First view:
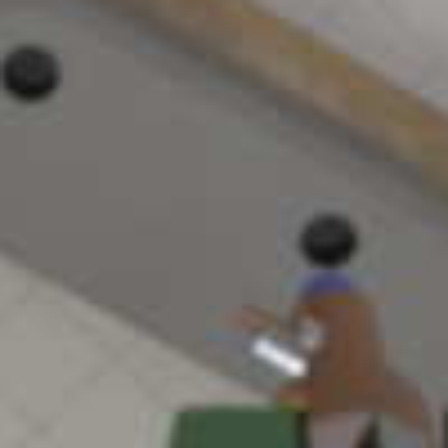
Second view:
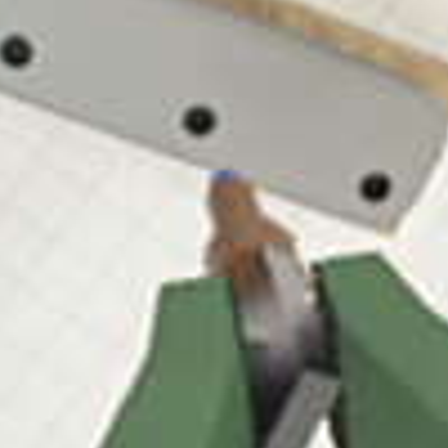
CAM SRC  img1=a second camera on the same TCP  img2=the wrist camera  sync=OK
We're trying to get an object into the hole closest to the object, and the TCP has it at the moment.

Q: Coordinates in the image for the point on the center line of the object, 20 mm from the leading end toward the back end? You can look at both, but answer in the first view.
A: [342, 388]
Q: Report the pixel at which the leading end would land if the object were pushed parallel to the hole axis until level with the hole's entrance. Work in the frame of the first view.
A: [310, 207]
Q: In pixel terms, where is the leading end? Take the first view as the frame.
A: [329, 302]
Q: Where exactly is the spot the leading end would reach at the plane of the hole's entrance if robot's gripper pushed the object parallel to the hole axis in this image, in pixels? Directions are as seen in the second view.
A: [213, 139]
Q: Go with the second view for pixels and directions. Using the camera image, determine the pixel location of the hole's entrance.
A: [199, 121]
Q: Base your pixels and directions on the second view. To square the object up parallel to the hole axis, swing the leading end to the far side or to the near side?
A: Far side
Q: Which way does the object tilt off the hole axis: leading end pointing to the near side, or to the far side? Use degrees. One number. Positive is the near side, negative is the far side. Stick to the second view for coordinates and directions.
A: +2
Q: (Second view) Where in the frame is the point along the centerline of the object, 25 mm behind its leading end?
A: [245, 247]
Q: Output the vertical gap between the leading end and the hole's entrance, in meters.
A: 0.0247
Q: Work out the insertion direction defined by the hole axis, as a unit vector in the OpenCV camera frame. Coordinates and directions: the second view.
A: [0.01, -0.42, 0.91]
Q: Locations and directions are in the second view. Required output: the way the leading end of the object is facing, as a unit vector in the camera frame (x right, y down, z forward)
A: [-0.02, -0.44, 0.90]
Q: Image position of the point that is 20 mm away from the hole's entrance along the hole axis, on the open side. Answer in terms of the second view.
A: [208, 156]
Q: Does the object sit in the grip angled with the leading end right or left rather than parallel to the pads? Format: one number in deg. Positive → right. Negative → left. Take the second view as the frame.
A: -1
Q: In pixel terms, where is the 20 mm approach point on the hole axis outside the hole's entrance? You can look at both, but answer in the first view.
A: [344, 319]
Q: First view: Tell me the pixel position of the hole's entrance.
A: [328, 241]
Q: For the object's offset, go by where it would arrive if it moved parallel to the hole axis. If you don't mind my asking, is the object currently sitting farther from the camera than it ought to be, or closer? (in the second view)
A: farther
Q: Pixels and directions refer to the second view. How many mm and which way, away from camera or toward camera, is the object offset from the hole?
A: 3.8 mm away from the camera.
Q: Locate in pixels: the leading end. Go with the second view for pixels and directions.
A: [225, 185]
